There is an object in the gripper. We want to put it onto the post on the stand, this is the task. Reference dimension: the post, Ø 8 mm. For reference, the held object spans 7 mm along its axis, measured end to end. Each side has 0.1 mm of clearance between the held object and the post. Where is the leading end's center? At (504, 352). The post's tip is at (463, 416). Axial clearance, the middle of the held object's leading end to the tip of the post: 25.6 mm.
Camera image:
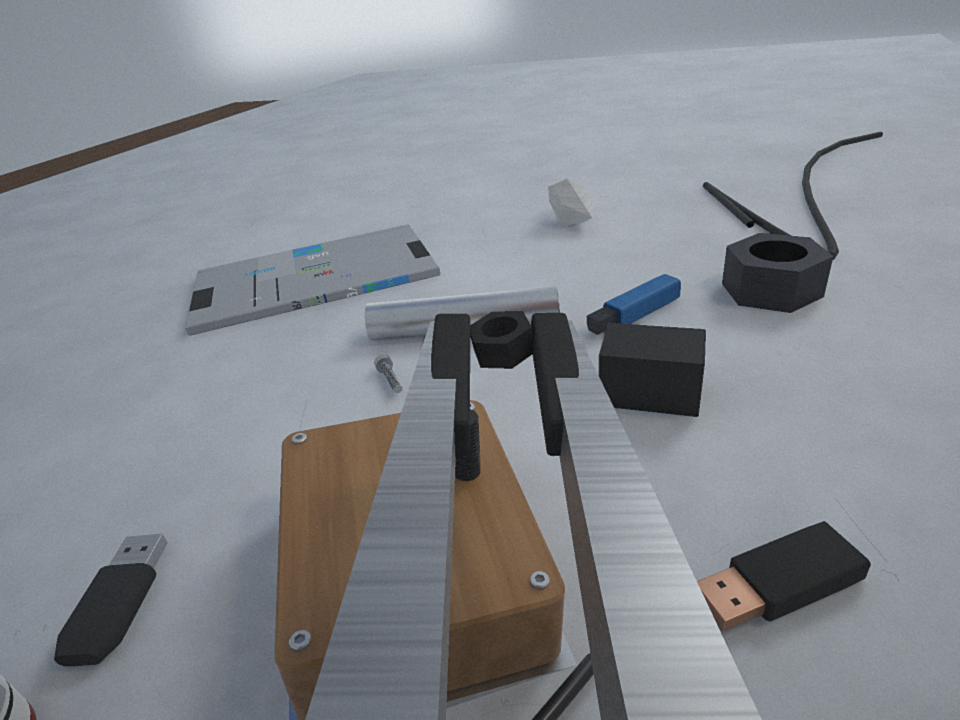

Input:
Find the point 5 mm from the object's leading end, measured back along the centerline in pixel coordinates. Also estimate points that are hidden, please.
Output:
(500, 333)
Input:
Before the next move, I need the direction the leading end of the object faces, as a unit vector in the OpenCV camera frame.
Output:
[0.20, 0.81, 0.55]
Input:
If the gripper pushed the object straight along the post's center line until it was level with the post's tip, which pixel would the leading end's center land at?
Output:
(506, 440)
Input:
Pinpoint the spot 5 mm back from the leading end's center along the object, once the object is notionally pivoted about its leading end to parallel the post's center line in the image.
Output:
(504, 332)
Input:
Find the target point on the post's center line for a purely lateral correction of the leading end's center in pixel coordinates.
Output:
(458, 331)
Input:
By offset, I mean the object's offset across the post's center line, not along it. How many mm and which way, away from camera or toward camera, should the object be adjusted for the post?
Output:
10 mm away from the camera.
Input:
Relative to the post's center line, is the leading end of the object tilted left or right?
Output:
Right
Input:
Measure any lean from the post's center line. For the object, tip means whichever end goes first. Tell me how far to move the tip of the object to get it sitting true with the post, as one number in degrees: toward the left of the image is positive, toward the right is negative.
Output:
9.6°
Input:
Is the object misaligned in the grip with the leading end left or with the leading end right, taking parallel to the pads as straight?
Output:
Right
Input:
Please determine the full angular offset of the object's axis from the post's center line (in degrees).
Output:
9.8°
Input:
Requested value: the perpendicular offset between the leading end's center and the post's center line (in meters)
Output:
0.015 m
